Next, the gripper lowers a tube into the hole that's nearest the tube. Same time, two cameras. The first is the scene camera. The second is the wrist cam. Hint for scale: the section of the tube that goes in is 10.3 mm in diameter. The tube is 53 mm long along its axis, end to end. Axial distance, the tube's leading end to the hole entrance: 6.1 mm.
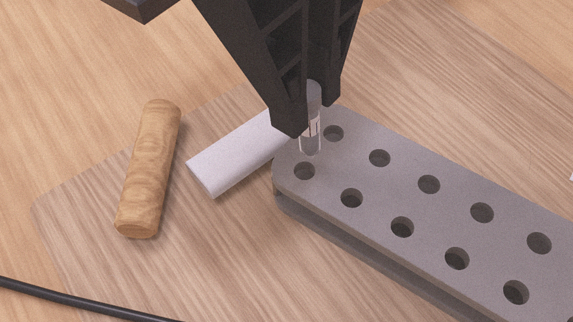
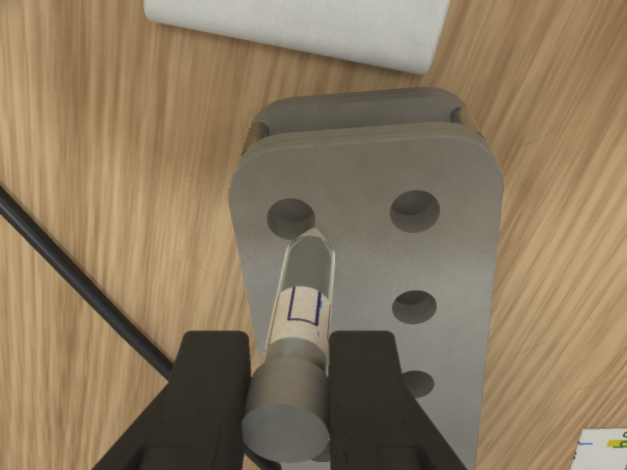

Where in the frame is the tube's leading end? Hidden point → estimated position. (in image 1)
(310, 157)

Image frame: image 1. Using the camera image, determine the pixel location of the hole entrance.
(304, 170)

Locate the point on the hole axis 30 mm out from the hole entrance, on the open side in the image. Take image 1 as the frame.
(304, 137)

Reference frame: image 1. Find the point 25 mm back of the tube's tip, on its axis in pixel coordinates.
(308, 129)

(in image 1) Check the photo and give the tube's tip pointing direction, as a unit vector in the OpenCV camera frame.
[0.07, 0.51, 0.86]

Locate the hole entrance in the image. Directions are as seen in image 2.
(291, 219)

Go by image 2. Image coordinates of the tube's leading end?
(313, 233)

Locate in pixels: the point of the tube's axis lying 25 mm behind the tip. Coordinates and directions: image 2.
(303, 305)

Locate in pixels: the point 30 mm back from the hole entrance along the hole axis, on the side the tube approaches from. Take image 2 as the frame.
(280, 305)

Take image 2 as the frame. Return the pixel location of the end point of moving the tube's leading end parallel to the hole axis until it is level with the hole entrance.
(314, 218)

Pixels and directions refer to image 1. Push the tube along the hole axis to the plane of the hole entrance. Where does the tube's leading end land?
(310, 163)

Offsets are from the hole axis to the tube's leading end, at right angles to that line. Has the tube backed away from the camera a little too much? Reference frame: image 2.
No

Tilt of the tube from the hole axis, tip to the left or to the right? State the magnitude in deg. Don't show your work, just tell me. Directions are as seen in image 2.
3° right

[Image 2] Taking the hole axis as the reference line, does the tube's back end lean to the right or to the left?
Left

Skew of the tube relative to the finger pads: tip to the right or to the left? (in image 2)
Right

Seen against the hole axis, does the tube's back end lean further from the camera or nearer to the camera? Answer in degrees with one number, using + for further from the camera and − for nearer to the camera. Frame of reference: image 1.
-1

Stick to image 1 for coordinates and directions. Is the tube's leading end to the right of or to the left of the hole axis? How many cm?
0.30 cm right

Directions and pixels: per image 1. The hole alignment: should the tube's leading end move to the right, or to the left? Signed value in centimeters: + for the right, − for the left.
-0.30
